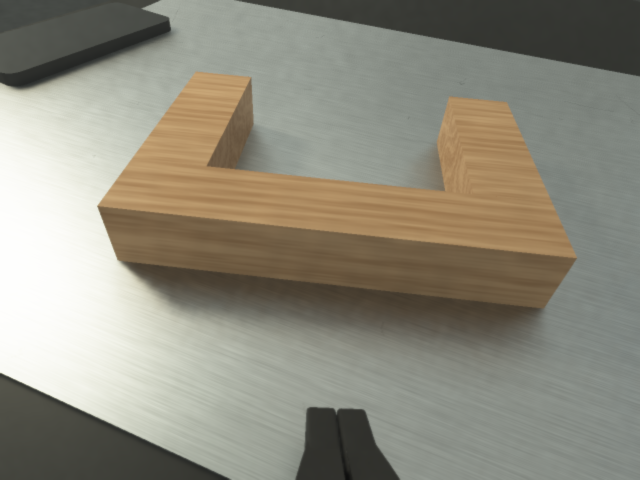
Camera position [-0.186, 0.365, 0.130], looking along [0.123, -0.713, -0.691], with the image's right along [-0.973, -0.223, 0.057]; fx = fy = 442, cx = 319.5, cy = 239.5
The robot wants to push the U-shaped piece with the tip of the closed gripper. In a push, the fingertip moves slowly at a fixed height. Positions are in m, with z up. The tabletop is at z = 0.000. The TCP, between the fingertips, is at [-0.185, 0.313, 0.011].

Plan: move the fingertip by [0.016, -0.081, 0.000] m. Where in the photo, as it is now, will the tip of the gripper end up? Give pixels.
[336, 223]

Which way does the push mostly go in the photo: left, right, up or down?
up

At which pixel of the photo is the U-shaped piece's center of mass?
[338, 187]

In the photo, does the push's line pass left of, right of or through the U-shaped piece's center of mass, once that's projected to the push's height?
Through it

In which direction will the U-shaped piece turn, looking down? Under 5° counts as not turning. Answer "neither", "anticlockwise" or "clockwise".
neither
